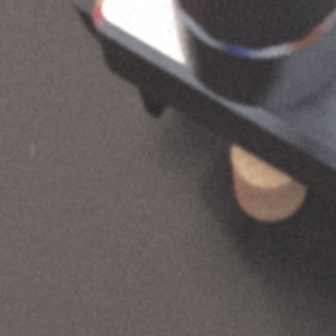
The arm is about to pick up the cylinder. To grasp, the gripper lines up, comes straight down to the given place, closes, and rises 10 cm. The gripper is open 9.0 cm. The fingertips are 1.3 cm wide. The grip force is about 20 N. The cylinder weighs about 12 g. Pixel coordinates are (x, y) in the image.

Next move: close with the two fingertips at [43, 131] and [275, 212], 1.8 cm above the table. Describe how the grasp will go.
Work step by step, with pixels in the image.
Way in: a finger hits the cylinder at [282, 180].
Answer: A finger hits the cylinder on the way in.
